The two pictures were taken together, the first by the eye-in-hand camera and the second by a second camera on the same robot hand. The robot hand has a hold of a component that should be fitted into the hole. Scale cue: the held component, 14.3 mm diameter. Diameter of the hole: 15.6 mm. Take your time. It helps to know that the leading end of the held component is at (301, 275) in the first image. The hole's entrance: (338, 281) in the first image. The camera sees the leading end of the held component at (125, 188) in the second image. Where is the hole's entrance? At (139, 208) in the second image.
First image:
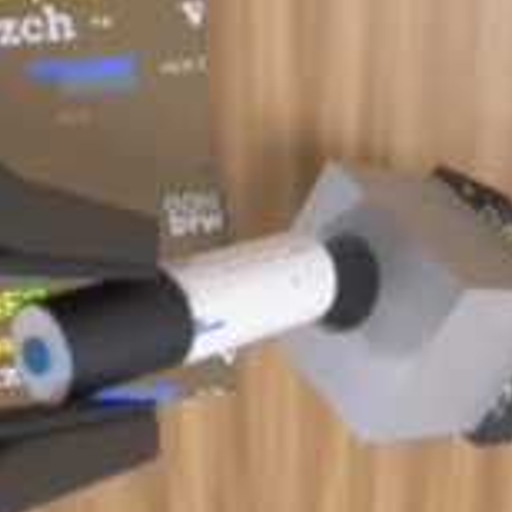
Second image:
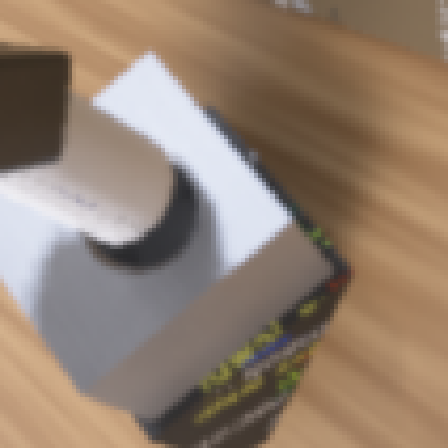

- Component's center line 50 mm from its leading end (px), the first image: (39, 354)
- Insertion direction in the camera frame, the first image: [0.74, 0.02, 0.67]
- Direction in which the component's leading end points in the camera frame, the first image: [0.71, -0.22, 0.66]
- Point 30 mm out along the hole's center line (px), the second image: (56, 140)
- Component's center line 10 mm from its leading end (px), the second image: (81, 164)
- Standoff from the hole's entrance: 8 mm
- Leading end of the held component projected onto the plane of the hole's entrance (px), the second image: (145, 204)
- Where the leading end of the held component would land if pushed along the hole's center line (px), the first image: (335, 277)

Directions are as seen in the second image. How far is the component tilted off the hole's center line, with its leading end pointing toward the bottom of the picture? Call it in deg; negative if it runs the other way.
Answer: 3

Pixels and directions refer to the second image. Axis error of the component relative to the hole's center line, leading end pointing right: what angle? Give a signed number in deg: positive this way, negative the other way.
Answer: 14

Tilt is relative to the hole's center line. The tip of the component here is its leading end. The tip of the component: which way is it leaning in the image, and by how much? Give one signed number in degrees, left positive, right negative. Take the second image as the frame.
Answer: -14°

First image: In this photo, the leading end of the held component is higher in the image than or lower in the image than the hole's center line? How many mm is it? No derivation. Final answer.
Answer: Higher, 1 mm
